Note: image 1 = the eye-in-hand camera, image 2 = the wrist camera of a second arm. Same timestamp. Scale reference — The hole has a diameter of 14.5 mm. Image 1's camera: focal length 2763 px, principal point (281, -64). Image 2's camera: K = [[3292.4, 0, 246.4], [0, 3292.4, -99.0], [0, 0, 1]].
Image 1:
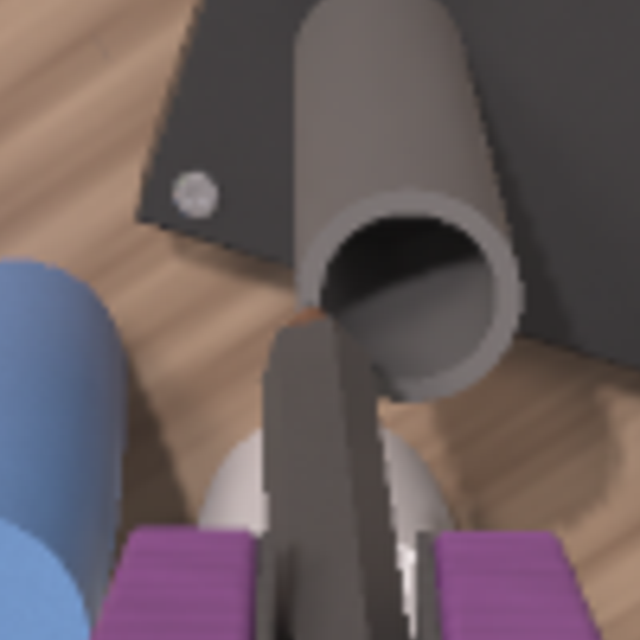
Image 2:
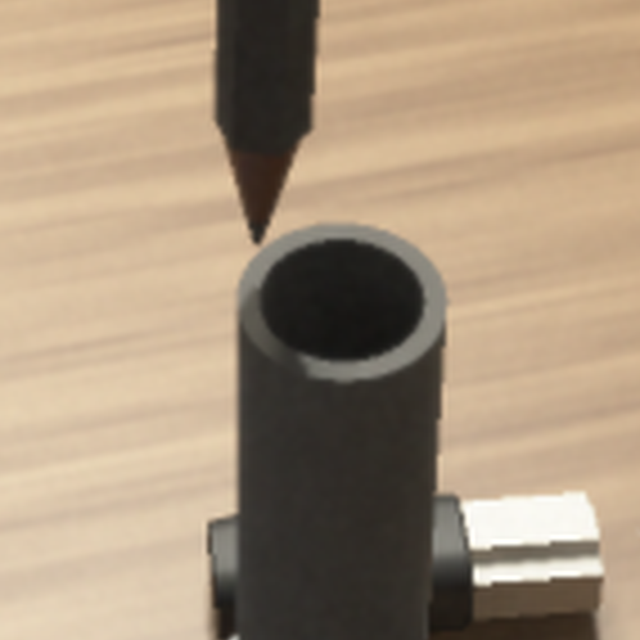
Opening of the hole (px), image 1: (408, 297)
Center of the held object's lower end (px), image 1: (310, 307)
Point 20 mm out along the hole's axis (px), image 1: (420, 390)
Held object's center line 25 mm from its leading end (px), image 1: (320, 420)
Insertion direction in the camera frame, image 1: [0.00, -0.22, 0.98]
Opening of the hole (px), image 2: (341, 299)
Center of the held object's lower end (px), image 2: (257, 241)
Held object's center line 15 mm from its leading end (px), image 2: (262, 116)
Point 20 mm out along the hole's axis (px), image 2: (346, 135)
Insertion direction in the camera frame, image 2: [0.00, 0.76, 0.65]
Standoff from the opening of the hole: 4 mm
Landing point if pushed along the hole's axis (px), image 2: (257, 270)
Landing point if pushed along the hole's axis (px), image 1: (309, 291)
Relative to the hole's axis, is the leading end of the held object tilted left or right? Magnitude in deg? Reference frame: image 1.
Left, 1°
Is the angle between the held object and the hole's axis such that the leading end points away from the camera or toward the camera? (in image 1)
Away
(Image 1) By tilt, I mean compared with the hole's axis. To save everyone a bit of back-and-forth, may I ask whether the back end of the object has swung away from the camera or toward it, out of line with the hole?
Toward
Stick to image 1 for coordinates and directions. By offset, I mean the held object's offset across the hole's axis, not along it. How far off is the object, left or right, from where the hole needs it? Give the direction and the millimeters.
8 mm left
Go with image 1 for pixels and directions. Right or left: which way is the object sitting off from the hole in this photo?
left
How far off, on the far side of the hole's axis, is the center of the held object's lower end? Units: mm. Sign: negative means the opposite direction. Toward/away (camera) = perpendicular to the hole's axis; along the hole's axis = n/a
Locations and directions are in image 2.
3
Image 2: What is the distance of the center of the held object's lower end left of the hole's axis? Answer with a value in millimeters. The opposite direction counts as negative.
7
